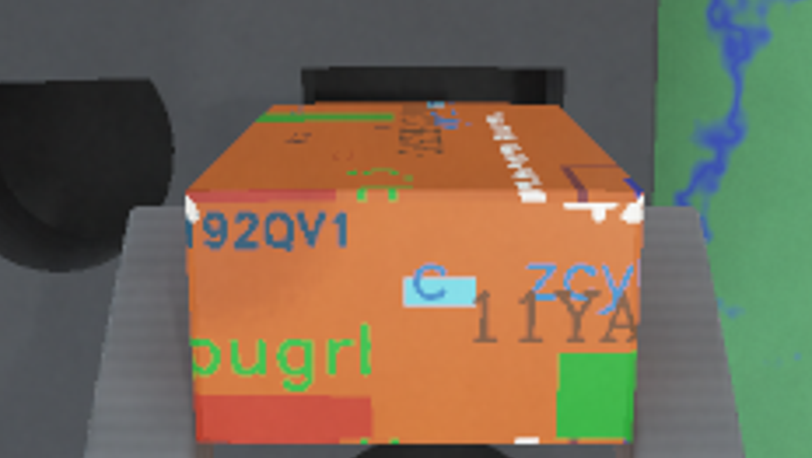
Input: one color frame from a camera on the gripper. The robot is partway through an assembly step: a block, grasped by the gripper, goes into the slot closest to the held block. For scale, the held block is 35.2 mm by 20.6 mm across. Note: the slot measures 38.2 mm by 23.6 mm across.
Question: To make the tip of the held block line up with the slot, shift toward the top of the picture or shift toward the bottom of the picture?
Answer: Up
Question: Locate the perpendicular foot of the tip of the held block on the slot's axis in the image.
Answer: x=436, y=174
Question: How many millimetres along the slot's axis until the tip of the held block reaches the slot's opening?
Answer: Can't tell exactly from nearly end-on: roughly 20 to 40 mm. A look from the side would settle it.
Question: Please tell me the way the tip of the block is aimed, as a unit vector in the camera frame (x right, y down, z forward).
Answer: [0.00, -0.26, 0.96]
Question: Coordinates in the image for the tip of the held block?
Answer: x=415, y=184
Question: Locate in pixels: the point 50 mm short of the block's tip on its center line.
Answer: x=414, y=281
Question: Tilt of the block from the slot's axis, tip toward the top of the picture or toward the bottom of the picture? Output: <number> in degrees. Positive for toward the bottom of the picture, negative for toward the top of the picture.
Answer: 0
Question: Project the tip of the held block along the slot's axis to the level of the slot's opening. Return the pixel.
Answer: x=415, y=155
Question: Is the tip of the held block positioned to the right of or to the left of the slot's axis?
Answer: Left
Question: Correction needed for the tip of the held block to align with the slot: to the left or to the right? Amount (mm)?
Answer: Right, 2.6 mm
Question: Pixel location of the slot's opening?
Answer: x=433, y=147
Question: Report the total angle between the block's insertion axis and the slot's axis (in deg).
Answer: 0 degrees
